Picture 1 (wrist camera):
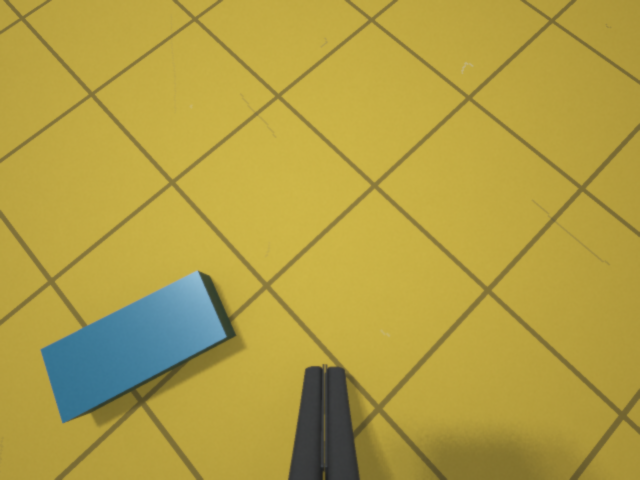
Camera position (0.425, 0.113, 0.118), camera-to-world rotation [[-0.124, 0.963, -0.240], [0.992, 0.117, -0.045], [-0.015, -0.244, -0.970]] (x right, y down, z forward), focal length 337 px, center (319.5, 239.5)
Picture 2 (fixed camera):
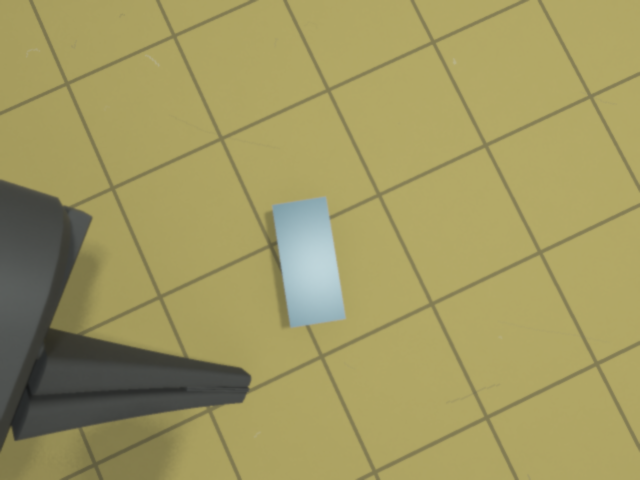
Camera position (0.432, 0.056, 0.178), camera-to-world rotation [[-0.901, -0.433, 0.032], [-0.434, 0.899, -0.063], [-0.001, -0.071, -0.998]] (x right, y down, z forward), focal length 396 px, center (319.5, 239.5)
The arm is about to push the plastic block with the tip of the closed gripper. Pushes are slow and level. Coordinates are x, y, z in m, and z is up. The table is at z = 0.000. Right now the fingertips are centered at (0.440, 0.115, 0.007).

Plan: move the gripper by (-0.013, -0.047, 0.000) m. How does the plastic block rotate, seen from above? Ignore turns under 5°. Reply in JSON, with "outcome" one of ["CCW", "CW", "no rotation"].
{"outcome": "CCW"}

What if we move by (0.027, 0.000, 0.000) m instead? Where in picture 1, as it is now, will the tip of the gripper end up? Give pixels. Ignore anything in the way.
(313, 475)
